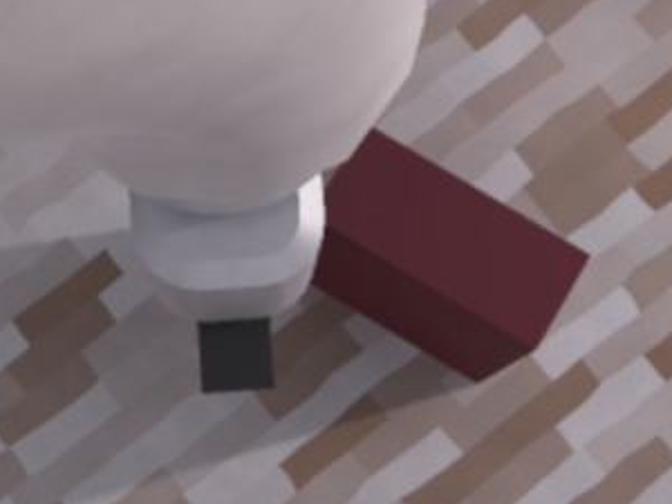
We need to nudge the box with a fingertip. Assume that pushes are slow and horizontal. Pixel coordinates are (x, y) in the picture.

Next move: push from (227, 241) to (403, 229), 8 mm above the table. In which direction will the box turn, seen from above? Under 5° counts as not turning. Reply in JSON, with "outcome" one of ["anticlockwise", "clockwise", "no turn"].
{"outcome": "clockwise"}
